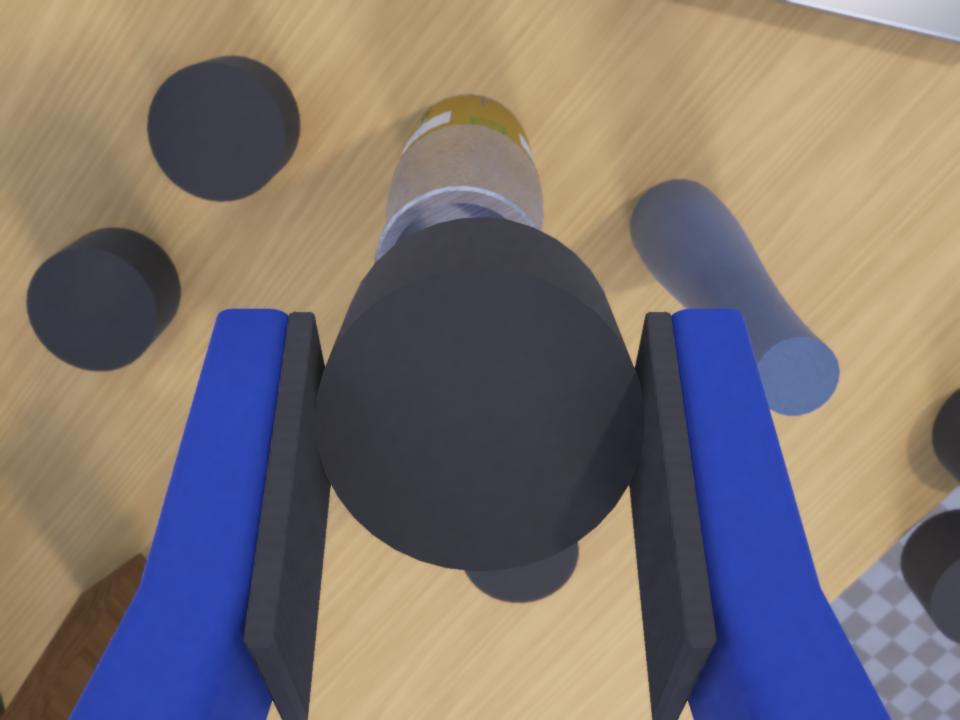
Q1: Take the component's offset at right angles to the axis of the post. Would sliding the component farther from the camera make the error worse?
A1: No
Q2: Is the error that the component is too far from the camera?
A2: No
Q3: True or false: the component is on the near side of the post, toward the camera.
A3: True
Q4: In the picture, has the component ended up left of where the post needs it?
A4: No
